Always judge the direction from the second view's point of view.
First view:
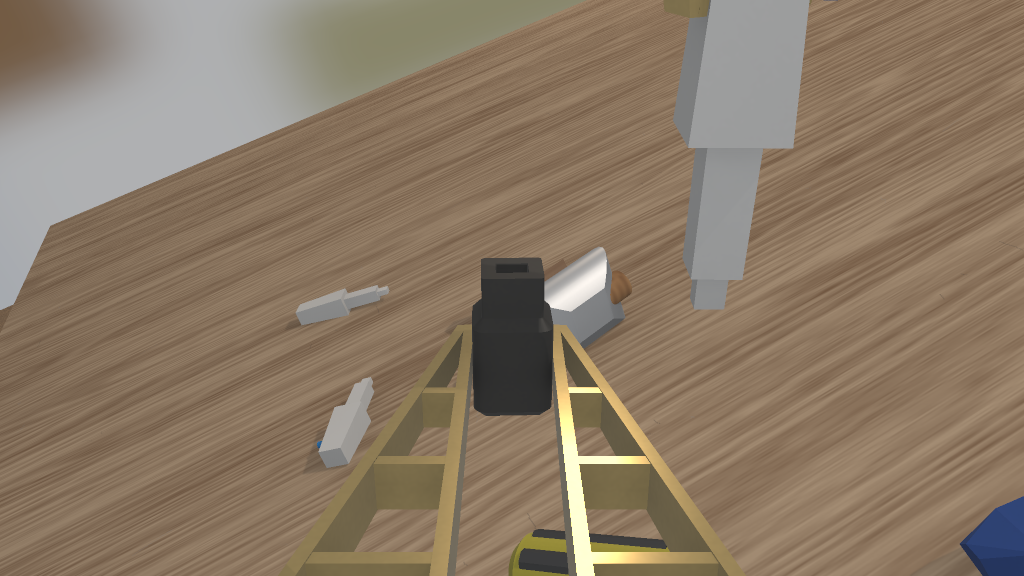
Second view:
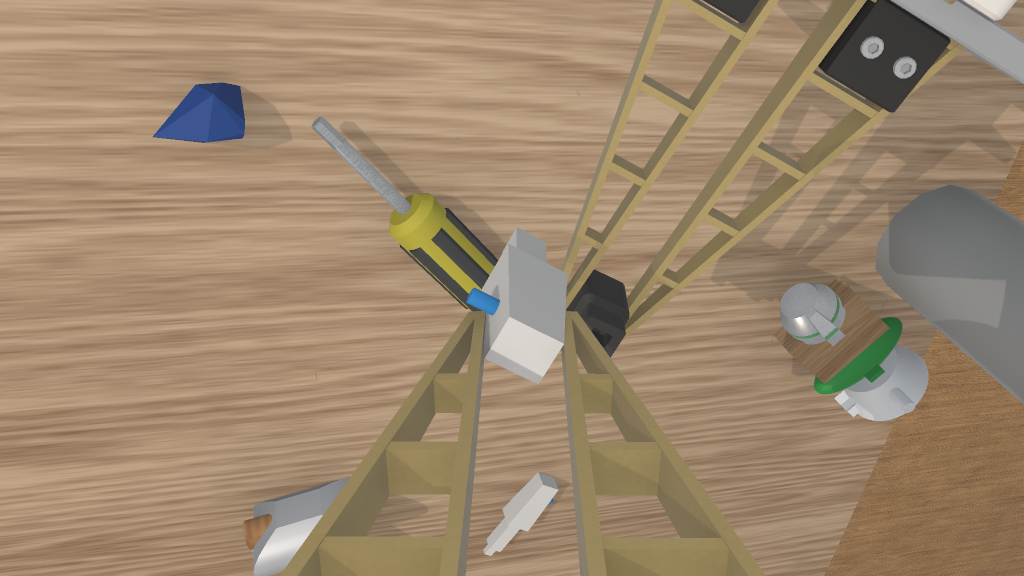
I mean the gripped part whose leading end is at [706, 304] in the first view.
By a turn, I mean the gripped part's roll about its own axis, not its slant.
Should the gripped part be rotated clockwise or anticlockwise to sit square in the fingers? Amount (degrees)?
29° anticlockwise

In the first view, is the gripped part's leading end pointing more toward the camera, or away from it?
Away

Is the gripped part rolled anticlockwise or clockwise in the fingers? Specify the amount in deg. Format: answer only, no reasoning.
29° clockwise
